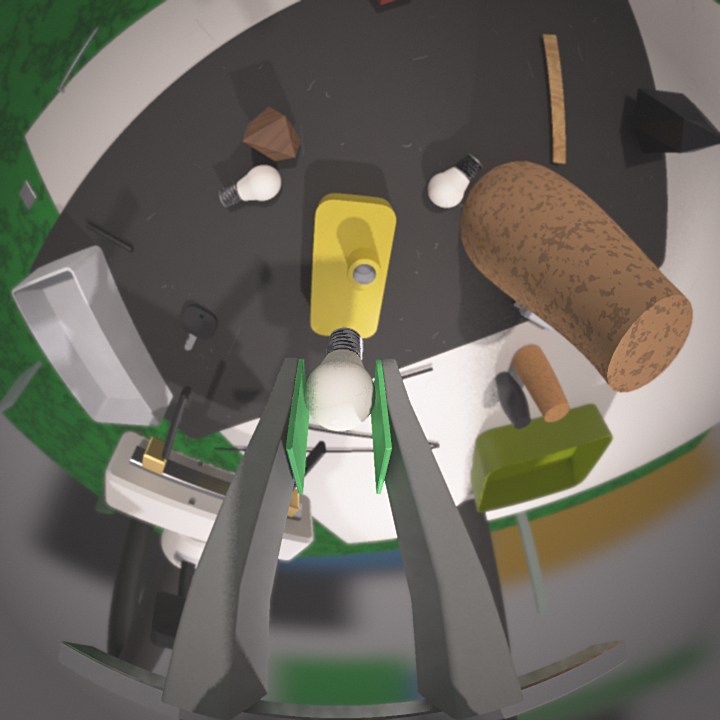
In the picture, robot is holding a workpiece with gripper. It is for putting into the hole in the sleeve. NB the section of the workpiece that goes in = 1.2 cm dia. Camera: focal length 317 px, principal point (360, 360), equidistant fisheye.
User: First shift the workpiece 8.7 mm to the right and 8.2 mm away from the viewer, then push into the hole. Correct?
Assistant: Not yet. Swing the workpiece's back end 3° to the right, pivoting on its leading end. Then make that move, and guide it straight in.
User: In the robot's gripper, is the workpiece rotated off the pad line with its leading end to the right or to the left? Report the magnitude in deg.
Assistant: right, 4°
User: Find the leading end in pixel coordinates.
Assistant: (345, 340)
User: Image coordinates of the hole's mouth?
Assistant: (364, 274)
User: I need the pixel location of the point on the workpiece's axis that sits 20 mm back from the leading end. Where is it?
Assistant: (341, 382)
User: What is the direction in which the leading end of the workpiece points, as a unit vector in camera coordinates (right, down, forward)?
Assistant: [0.03, -0.66, 0.75]
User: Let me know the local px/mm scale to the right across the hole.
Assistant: 1.9
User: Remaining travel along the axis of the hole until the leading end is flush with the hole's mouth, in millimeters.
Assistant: 67.1 mm
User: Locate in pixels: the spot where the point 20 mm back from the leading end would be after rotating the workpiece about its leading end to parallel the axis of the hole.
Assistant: (344, 382)
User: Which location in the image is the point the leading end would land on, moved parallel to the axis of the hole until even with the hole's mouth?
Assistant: (347, 260)
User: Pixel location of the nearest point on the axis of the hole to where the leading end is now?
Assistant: (370, 358)
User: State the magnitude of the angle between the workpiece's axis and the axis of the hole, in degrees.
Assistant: 3°
